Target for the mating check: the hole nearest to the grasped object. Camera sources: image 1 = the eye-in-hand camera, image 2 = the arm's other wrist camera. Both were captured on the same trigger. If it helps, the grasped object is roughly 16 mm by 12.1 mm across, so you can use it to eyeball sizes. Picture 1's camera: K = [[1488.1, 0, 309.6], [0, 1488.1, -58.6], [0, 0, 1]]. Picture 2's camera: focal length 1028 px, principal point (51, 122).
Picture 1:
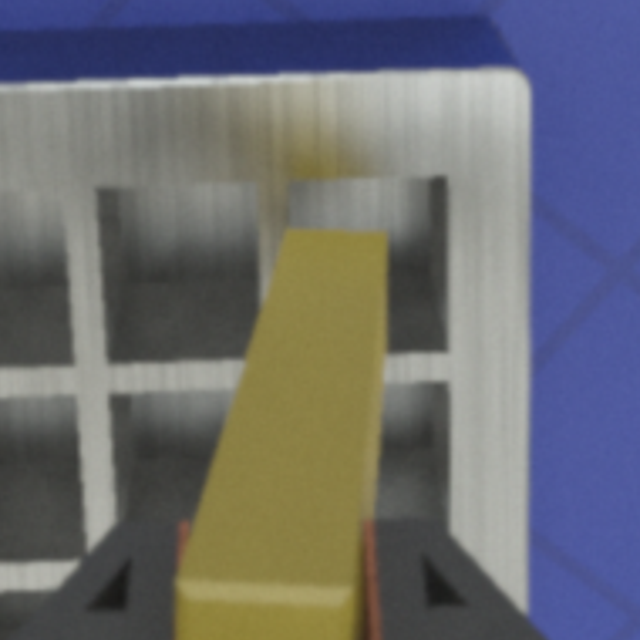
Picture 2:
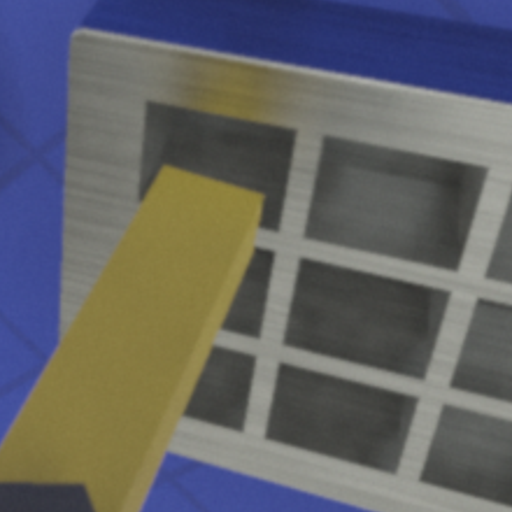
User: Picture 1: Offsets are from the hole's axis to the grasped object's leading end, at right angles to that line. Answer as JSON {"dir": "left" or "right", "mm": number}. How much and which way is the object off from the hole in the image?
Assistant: {"dir": "left", "mm": 4.4}
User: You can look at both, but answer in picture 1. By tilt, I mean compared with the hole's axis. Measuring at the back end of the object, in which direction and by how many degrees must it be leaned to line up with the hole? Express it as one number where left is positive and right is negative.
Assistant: -5°
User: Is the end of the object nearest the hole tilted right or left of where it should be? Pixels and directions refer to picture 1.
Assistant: right
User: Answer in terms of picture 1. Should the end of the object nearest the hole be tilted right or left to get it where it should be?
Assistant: left
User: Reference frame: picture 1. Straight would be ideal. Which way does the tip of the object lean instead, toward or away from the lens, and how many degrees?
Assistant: Away from the lens, 6°
